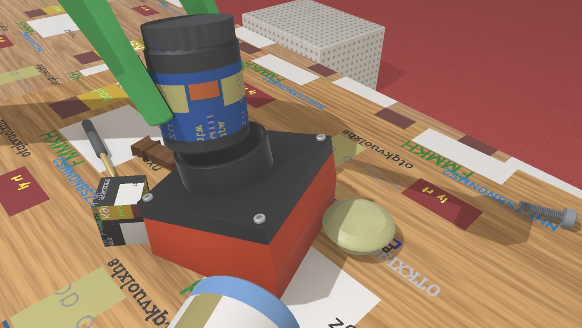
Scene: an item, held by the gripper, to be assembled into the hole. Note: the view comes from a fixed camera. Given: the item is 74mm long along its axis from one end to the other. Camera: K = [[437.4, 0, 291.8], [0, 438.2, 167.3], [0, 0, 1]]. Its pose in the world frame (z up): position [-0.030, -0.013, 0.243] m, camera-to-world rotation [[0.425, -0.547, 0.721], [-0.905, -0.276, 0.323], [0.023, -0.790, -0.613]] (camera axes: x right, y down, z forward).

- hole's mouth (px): (220,141)
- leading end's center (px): (207,137)
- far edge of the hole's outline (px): (214,124)
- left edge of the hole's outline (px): (177,153)
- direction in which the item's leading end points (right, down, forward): [0.08, 0.89, 0.44]
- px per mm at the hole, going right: 1.5
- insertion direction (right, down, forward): [0.16, 0.83, 0.53]
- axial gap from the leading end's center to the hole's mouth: 4 mm
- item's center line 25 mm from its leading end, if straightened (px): (197,103)
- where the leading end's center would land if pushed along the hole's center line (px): (209,142)

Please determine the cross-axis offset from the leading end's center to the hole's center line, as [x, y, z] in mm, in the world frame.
[2.1, -7.4, 1.5]

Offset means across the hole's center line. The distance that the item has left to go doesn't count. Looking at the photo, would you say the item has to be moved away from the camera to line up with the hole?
No

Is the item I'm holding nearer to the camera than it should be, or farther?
It's farther than it should be.

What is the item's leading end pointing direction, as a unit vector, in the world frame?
[-0.14, -0.17, -0.98]

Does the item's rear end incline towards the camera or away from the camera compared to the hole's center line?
away

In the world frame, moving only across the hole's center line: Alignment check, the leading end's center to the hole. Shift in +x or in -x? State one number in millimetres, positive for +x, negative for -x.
+2

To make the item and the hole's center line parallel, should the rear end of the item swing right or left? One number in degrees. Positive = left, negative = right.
+6
